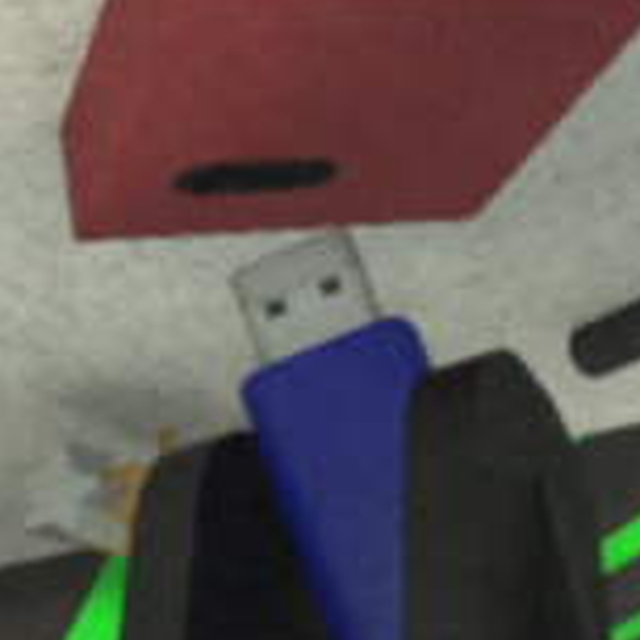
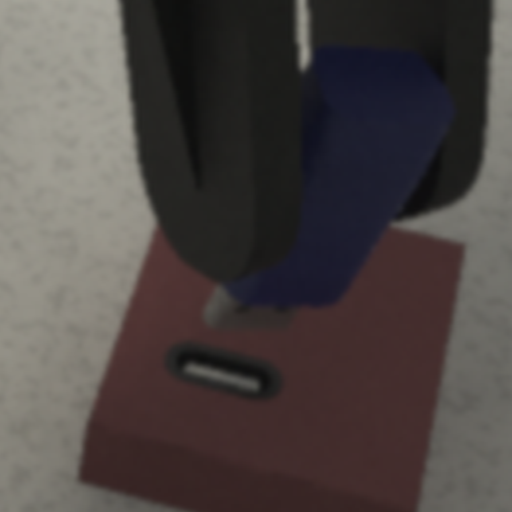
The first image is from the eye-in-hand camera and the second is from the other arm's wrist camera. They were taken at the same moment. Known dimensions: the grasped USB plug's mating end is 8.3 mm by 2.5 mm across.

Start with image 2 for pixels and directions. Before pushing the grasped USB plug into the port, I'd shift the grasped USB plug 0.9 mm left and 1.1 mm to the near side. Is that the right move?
Not yet. Swing the grasped USB plug's back end 11° left, pivoting on its leading end. Twist it 27° clockwise, as seen from its back end. Then make that move, and push it straight in.
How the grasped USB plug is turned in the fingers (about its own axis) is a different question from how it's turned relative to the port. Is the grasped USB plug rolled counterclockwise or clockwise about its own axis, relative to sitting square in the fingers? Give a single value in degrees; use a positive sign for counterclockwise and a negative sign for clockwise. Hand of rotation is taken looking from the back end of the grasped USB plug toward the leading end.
-17
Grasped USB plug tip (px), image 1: (288, 253)
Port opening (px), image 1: (256, 176)
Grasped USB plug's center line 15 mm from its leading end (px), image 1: (373, 475)
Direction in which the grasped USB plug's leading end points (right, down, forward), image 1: [-0.36, -0.89, 0.27]
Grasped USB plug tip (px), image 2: (245, 320)
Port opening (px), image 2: (223, 370)
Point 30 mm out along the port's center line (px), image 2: (283, 119)
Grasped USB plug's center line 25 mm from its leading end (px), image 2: (359, 124)
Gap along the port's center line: 5.8 mm
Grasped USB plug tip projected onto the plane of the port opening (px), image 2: (235, 364)
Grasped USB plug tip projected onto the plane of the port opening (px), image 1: (273, 168)
